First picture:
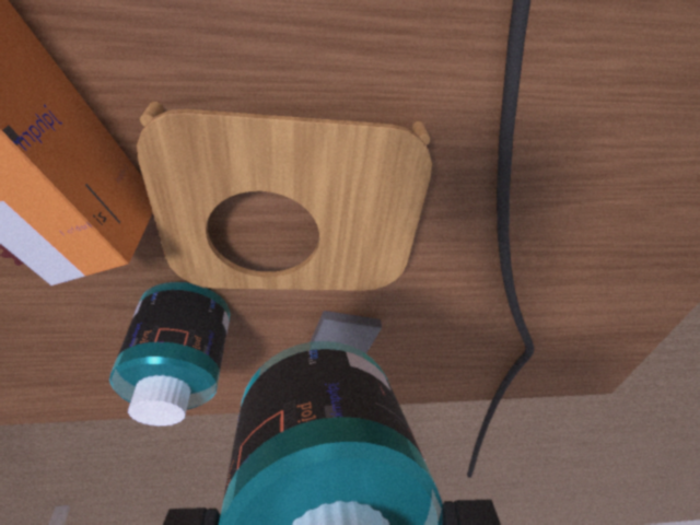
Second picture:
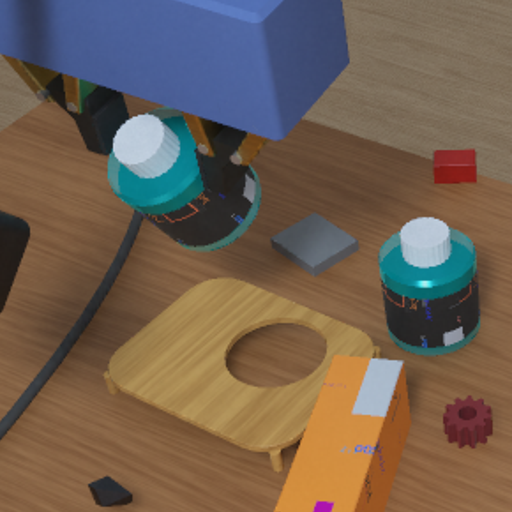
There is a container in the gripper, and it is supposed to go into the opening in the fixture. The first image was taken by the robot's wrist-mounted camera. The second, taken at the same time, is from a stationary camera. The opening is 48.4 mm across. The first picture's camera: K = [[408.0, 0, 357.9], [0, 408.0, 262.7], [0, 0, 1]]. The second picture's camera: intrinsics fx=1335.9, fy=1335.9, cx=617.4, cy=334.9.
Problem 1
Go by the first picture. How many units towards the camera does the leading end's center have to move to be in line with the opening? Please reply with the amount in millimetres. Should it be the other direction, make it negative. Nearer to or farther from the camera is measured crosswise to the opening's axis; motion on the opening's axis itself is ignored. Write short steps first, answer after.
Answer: The first picture: leading end at (318, 407), opening at (264, 238)
The second picture: leading end at (215, 205), opening at (276, 351)
Let g be the gap along the axis, d the offset away from the first picture's camera, and s the offset to the right in the first picture
s ≈ 22.6 mm
In the first picture it looks 50.5 mm out along the axis: 0.65 g + 0.76 d - 0.07 s = 50.5
In the second picture it looks -12.2 mm across the axis (right is positive): 0.76 d - 0.65 s = -12.2
Solving: g = 76.3 mm, d = 3.3 mm
Final answer: 3.3
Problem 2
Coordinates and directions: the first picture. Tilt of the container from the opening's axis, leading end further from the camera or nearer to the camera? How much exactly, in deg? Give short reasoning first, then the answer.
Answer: If it were straight, the container would be seen about 63° from end-on
It's seen about 34° from end-on
Its tail end leans 63 - 34 = 29° nearer to the camera, so its leading end points further from the camera
Final answer: Further, 29°
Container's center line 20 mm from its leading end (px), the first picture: (323, 450)
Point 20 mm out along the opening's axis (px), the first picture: (260, 270)
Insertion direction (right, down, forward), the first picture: [-0.09, -0.69, 0.72]
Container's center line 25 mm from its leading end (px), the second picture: (185, 180)
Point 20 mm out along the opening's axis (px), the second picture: (269, 321)
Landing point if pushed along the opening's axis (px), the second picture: (245, 330)
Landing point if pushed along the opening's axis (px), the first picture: (315, 246)
